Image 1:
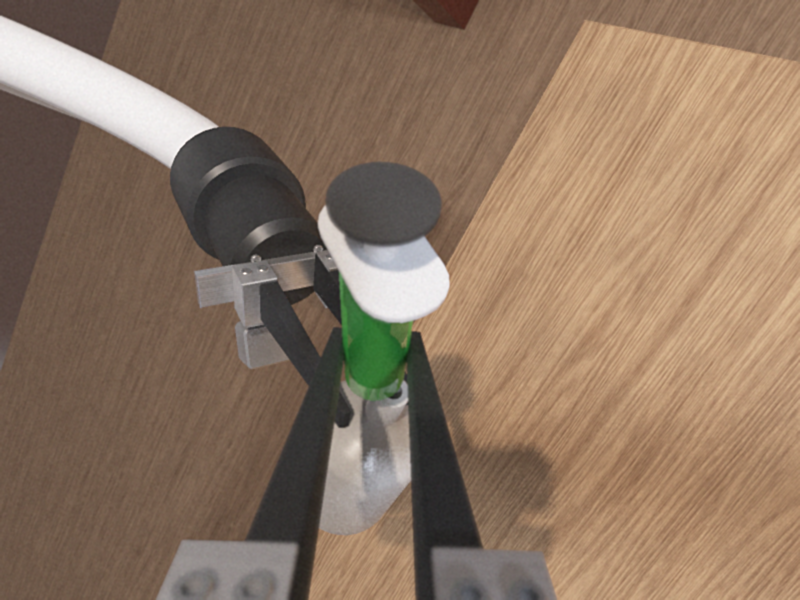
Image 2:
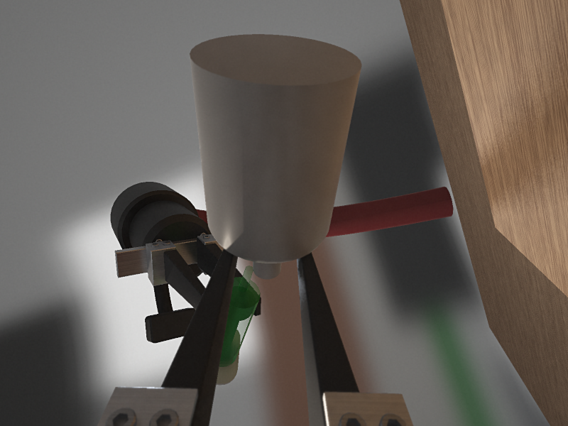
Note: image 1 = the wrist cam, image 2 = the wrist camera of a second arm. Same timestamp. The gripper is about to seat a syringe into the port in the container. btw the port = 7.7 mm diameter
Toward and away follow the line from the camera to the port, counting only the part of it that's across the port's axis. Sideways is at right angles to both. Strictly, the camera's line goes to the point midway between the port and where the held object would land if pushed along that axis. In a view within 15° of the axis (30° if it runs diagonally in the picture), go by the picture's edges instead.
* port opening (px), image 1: [392, 390]
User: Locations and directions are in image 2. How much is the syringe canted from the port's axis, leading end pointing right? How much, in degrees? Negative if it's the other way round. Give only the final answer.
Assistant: 12.6
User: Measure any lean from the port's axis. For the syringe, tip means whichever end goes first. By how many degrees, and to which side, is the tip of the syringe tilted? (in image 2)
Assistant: 12.6° to the right
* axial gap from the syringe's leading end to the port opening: 1 mm
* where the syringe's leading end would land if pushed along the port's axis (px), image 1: [373, 397]
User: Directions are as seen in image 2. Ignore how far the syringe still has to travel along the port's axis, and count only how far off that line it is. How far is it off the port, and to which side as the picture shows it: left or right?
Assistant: 8 mm to the left
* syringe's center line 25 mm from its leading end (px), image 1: [375, 363]
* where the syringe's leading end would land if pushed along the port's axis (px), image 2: [249, 267]
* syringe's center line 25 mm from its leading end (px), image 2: [239, 299]
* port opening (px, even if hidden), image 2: [266, 268]
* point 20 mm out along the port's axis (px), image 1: [407, 361]
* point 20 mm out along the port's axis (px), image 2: [265, 294]
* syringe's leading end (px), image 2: [249, 268]
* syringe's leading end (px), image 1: [373, 396]
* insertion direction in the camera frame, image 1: [-0.27, 0.63, 0.73]
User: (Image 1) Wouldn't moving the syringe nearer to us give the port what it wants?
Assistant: No
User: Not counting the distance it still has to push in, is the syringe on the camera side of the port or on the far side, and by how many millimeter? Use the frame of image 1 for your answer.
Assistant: On the camera side, 7 mm.
